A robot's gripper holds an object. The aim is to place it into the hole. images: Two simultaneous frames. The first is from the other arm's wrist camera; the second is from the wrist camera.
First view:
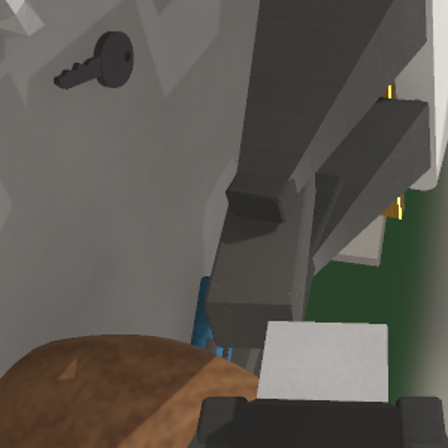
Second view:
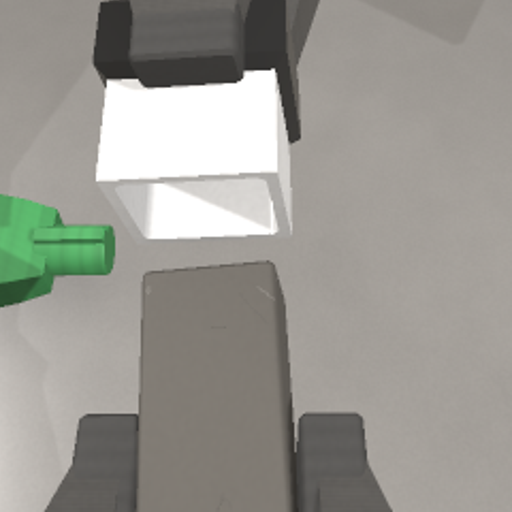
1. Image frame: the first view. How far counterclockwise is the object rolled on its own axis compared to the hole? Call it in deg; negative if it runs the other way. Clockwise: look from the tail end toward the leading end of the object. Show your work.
Across its leading end, its midline runs from [211, 327] to [294, 330]
Matched to the hole, that would run from [211, 327] to [294, 330]
So it's rolled about 0°
=> 0
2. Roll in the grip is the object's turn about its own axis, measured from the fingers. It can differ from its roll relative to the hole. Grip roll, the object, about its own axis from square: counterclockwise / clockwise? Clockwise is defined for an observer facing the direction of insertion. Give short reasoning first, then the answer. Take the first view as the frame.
Across its leading end, its midline runs from [211, 327] to [294, 330]
Square in the fingers, that would run from [212, 329] to [293, 327]
So it's rolled about 6° counterclockwise
=> Counterclockwise
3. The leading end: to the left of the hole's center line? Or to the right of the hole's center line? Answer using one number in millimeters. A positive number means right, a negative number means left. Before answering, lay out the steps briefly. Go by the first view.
Leading end at [252, 328], hole at [328, 353]
Gap along the axis ≈ 4.2 mm
Pushed straight in, it lands at [248, 351]
Its miss has a component of 79.6 px left
Scale that way ≈ 5.77 px/mm
Offset = 79.6 / 5.77 = 13.8 mm
=> -13.8
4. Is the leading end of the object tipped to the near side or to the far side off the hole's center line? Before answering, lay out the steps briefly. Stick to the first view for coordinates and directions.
Leading end at [252, 328]
20 mm back along its center line: [269, 235]
If it were straight, that would be at [268, 238]
The difference has a component of 3.0 px to the near side
At about 3.08 px/mm, that's 3.0 / 3.08 = 1.0 mm
Its tail end leans asin(1.0 / 20) = 3° that way, so its leading end points to the far side
=> Far side
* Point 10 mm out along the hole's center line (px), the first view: [332, 301]
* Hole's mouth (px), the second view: [201, 211]
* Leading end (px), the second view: [217, 286]
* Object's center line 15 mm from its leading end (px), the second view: [220, 418]
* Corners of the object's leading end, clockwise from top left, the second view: [145, 271], [270, 260], [281, 298], [170, 308]
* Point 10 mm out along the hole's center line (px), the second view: [197, 300]
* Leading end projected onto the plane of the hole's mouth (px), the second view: [218, 252]
